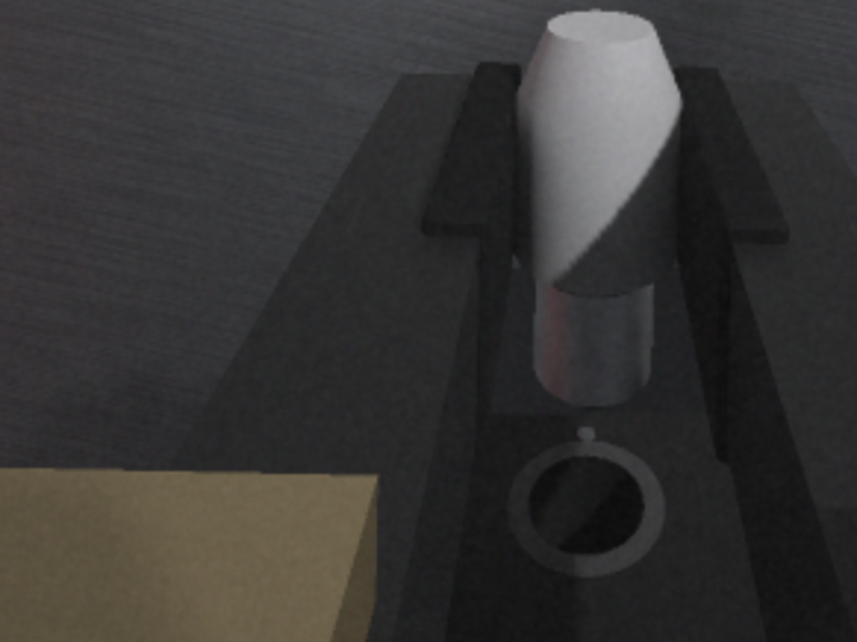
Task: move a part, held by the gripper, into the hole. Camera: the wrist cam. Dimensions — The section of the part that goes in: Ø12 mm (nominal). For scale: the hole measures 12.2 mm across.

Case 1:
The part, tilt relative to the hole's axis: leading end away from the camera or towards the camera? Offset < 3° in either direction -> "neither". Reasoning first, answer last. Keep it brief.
If it were straight, the part would be seen about 54° from end-on
It's seen about 54° from end-on
Its tail end leans 54 - 54 = 0°
Answer: neither
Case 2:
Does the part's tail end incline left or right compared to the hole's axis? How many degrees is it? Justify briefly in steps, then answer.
Leading end at [592, 379]
30 mm back along its center line: [599, 89]
If it were straight, that would be at [592, 88]
The difference has a component of 6.9 px right
At about 9.82 px/mm, that's 6.9 / 9.82 = 0.7 mm
Its tail end leans asin(0.7 / 30) = 1° that way, so its leading end points left
Answer: 1° right
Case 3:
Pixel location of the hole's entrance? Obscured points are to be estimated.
[586, 502]
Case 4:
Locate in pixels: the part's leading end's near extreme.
[592, 410]
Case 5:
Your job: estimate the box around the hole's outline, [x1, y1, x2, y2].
[528, 456, 644, 555]
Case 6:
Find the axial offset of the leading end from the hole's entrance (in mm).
14.4
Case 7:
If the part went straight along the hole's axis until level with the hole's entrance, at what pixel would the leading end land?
[592, 519]
